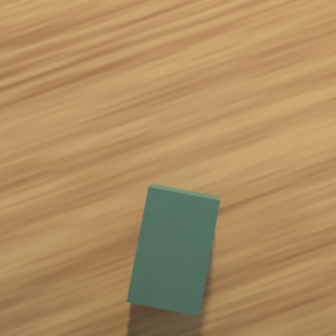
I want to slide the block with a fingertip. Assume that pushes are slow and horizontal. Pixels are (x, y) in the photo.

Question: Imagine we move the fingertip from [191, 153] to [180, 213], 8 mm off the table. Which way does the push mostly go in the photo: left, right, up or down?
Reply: down

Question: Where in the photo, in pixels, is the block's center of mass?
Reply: [174, 246]

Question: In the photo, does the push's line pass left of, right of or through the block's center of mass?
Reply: Through it

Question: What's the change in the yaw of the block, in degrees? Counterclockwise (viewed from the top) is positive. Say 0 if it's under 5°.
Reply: 0
